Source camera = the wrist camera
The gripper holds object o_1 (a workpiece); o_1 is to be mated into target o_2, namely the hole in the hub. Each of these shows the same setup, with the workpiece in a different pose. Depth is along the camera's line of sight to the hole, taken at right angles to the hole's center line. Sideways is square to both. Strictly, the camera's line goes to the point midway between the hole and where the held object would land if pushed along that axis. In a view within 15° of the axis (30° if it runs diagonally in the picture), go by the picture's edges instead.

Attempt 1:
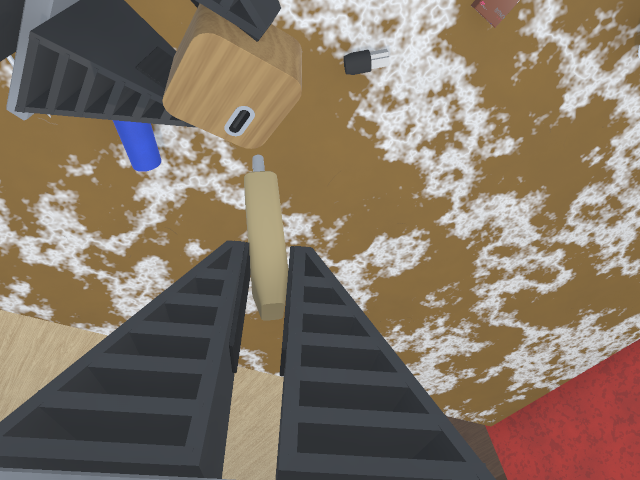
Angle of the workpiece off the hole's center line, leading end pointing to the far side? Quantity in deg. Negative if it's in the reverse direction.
-3
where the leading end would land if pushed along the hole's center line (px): (261, 119)

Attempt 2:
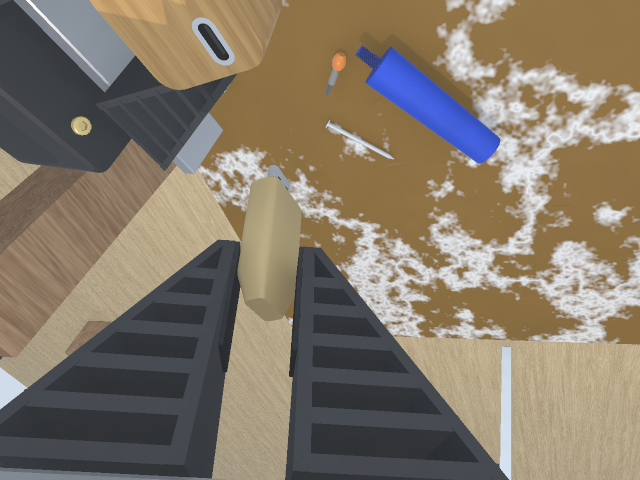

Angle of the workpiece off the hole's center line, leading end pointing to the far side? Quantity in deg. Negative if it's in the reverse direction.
9
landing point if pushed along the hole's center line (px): (285, 154)

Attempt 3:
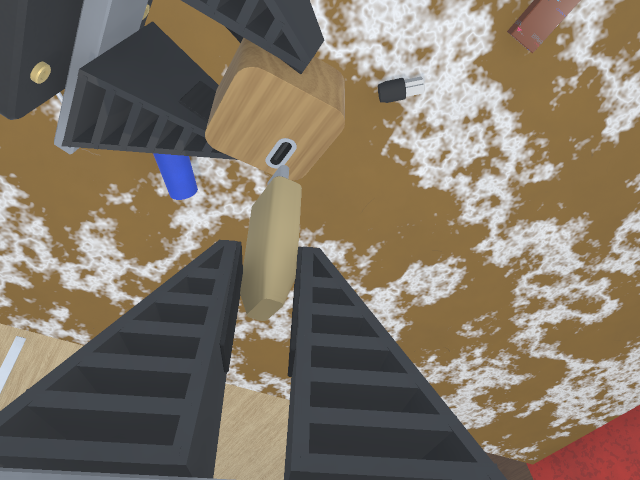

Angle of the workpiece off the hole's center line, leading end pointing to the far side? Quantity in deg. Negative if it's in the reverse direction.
0
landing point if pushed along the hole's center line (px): (280, 153)

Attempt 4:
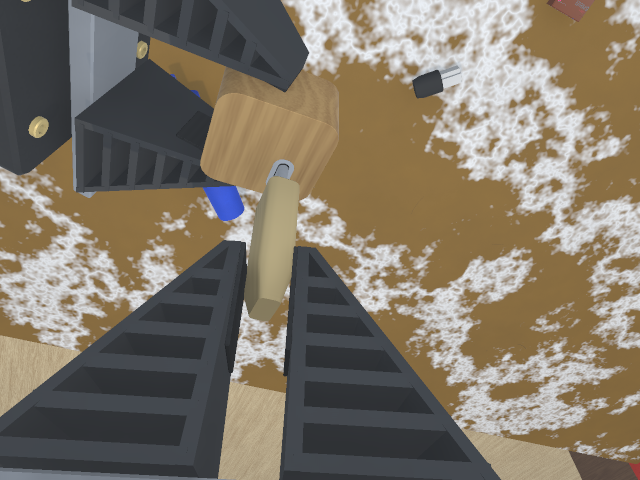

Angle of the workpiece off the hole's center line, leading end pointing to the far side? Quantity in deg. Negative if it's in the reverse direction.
0
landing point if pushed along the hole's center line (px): (279, 175)

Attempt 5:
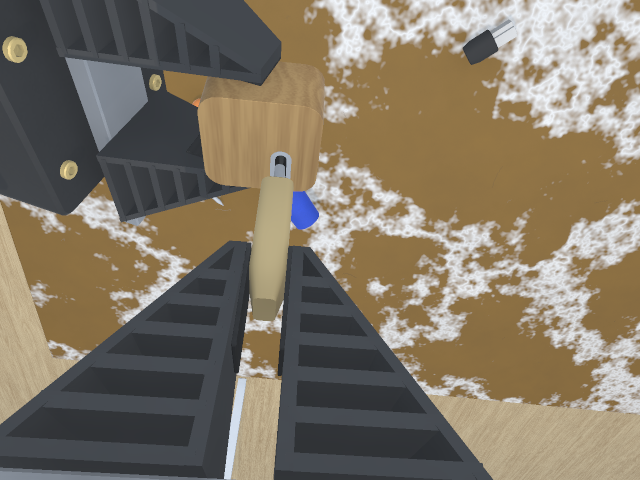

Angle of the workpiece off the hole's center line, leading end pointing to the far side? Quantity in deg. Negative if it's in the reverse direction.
0
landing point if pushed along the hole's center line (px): (280, 168)

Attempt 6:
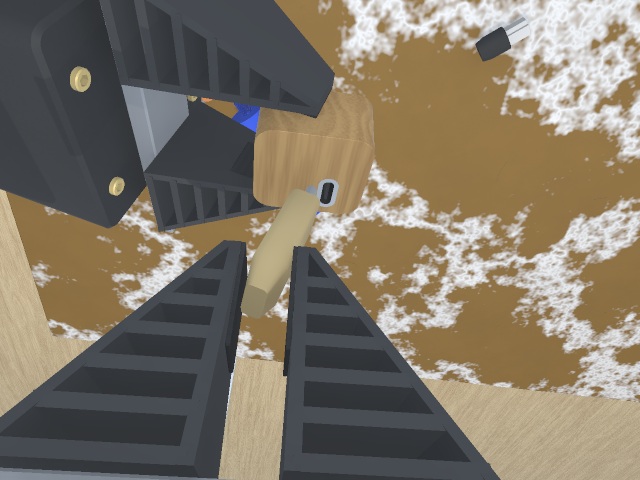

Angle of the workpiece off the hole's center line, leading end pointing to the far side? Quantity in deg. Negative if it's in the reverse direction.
15
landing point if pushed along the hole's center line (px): (309, 190)

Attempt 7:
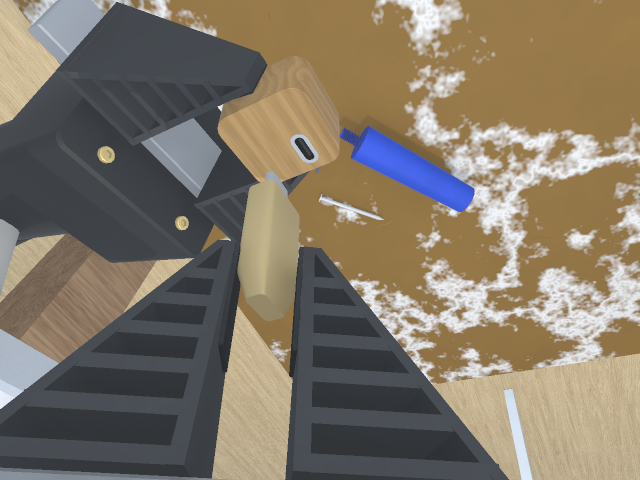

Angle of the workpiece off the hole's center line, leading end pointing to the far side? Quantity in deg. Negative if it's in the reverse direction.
3
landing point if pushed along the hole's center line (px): (282, 132)

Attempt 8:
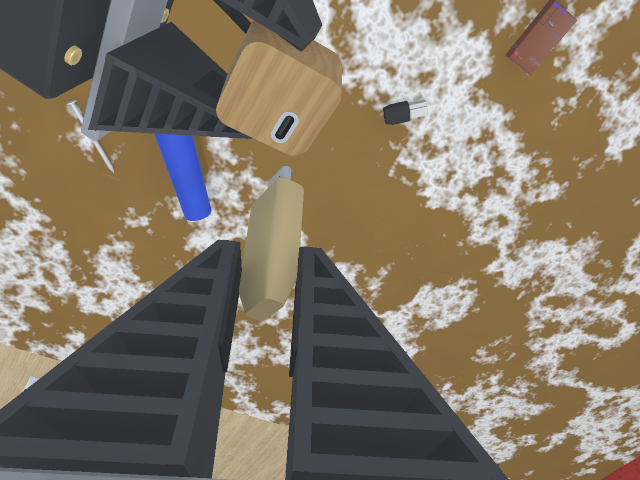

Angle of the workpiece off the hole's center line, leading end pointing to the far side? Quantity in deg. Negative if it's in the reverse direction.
-5
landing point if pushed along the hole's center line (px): (287, 123)
